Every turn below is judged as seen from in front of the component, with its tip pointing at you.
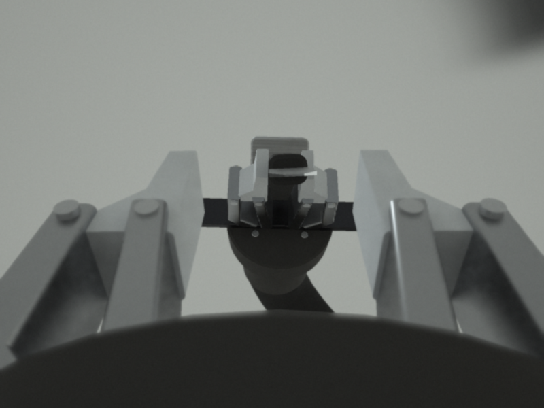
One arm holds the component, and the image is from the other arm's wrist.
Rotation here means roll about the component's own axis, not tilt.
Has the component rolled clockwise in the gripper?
No
